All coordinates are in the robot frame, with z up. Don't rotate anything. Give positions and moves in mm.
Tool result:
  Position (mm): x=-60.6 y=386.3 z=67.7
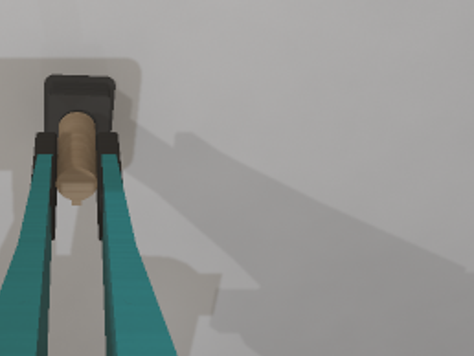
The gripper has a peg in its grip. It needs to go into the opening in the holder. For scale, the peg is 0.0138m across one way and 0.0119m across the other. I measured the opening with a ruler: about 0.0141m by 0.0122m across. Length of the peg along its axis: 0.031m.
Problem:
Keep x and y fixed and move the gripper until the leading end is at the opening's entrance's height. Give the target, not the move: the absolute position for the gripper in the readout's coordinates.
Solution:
x=-60.6 y=386.3 z=60.2
